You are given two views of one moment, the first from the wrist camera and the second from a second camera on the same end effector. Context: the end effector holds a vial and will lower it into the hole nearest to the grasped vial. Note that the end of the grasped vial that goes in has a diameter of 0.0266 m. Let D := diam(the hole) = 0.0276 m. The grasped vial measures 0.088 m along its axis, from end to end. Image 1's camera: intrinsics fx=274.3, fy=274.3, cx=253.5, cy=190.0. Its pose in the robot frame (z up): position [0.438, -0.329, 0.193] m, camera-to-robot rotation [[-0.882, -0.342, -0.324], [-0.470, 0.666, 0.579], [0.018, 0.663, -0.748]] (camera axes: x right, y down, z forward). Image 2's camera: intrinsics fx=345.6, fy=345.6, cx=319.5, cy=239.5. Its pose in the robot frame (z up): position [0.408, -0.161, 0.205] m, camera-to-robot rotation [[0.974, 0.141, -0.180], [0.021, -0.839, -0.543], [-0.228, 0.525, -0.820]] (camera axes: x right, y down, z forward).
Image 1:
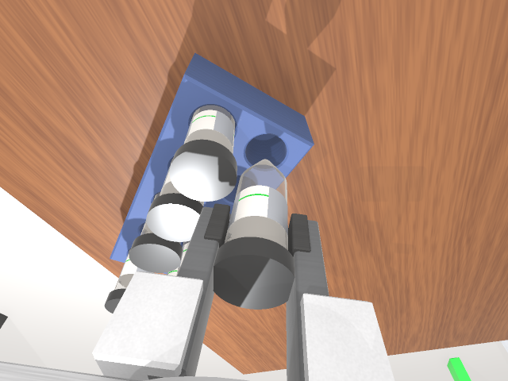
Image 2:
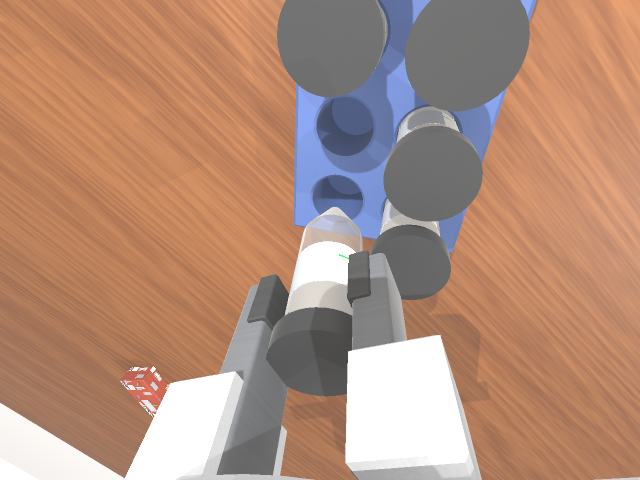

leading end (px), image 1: [265, 163]
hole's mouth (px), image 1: [266, 153]
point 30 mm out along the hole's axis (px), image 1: [268, 182]
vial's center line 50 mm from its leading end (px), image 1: [259, 216]
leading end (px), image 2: [335, 212]
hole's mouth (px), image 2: [336, 201]
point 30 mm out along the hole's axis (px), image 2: [324, 229]
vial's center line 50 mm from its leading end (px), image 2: [328, 279]
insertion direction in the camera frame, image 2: [0.23, -0.52, 0.82]
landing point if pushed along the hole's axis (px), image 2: [339, 201]
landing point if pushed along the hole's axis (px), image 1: [264, 152]

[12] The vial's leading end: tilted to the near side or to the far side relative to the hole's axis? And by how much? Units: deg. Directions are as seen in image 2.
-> 0°

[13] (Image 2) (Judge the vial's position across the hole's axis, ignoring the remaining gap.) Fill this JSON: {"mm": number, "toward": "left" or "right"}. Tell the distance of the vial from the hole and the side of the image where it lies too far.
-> {"mm": 1, "toward": "right"}

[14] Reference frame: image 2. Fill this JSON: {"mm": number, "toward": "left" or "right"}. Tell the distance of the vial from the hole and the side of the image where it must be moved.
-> {"mm": 1, "toward": "left"}

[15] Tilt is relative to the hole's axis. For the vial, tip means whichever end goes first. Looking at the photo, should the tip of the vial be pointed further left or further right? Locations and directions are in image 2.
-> It should be pointed further right.

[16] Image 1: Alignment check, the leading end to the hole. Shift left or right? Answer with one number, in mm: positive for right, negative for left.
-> +1

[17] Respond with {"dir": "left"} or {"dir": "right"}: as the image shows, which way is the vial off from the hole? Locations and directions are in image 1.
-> {"dir": "left"}
